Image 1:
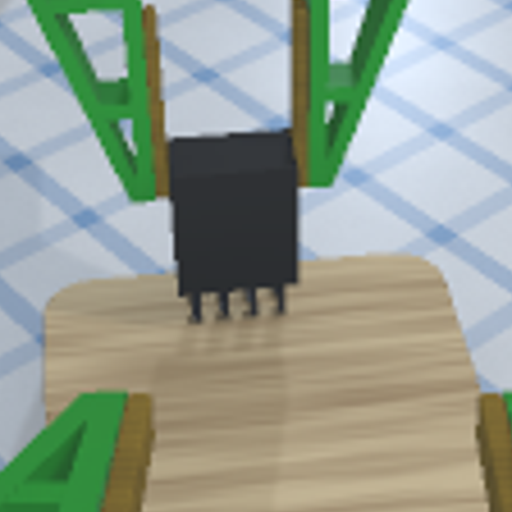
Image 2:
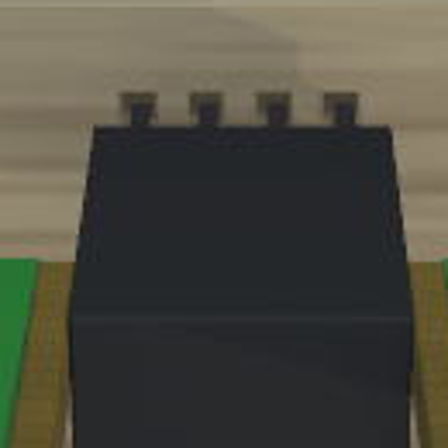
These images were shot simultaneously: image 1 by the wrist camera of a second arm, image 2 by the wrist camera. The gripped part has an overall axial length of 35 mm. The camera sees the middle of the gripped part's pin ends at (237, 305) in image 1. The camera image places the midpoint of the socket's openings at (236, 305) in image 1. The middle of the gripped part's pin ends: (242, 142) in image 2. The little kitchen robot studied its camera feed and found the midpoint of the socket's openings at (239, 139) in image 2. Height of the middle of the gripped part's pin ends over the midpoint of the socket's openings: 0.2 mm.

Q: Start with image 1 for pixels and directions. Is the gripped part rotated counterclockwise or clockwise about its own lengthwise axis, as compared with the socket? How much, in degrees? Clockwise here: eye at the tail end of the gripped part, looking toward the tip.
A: 0°
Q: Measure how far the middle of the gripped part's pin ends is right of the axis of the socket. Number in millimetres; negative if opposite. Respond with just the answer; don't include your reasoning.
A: +0.3
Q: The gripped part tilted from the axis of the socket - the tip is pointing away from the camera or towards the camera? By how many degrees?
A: 0°
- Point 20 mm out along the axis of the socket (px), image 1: (232, 220)
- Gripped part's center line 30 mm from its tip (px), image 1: (231, 173)
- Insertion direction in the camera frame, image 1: [-0.01, 0.74, 0.67]
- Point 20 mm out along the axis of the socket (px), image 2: (238, 273)
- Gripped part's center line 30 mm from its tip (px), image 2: (241, 355)
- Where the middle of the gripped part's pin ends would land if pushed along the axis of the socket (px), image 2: (242, 141)
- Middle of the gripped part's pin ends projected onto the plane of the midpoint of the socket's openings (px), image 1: (237, 306)
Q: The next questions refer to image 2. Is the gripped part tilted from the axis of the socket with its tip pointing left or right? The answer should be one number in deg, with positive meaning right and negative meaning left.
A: 0
